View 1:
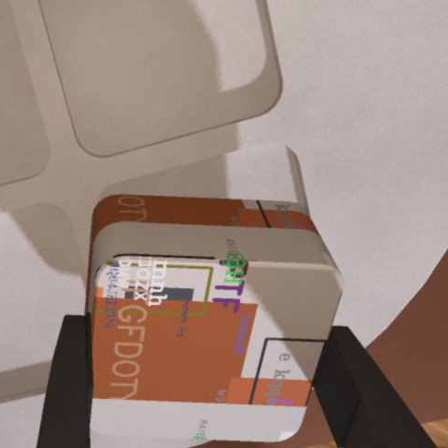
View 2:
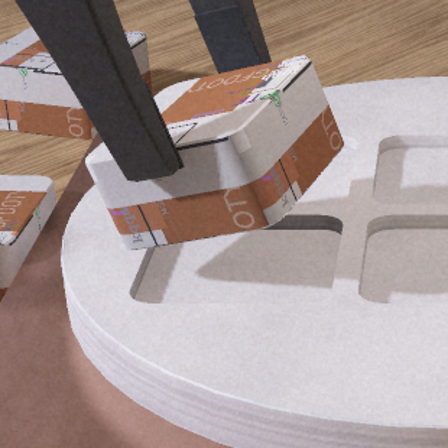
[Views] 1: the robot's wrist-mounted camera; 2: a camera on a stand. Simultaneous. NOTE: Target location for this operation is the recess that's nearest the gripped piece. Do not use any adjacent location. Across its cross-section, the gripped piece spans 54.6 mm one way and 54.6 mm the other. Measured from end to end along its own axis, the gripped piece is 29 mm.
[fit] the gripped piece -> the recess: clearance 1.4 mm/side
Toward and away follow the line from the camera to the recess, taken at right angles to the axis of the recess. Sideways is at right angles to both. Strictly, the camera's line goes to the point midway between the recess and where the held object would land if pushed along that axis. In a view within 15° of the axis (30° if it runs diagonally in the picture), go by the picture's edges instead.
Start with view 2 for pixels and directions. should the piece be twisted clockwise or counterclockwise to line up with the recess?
counterclockwise

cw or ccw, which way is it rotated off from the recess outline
cw

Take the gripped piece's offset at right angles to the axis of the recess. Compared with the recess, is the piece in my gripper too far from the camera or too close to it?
It's too far from the camera.

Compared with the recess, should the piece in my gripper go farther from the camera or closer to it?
It should go closer to the camera.

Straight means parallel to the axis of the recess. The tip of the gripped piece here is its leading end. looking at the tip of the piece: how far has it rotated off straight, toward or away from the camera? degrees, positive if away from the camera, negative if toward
-4°

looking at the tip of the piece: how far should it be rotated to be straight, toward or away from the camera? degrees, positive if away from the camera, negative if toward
+4°

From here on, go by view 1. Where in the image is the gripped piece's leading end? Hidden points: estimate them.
(188,286)

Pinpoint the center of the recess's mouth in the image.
(212,260)

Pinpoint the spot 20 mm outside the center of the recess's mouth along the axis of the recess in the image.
(221,280)

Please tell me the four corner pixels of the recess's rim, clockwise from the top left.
(89,189), (294,135), (333,328), (139,372)

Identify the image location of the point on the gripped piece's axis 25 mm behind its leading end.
(202,347)

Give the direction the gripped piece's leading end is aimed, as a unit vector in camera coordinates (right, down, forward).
[0.01, -0.55, 0.83]

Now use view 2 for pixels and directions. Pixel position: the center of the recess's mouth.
(240,256)

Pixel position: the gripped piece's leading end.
(237,195)

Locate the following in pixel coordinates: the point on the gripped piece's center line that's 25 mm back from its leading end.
(204,120)

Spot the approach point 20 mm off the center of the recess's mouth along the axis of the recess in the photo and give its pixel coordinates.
(235,195)

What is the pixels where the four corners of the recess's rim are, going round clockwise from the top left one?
(161,215), (345,214), (329,303), (124,303)

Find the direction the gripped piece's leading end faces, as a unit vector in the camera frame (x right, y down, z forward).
[0.32, 0.85, 0.41]

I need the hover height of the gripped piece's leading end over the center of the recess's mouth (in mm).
16.0 mm

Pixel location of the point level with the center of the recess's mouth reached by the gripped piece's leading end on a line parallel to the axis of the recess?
(241,243)

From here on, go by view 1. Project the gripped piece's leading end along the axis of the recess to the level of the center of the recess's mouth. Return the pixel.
(183,270)

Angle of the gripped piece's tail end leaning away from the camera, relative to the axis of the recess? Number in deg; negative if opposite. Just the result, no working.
18
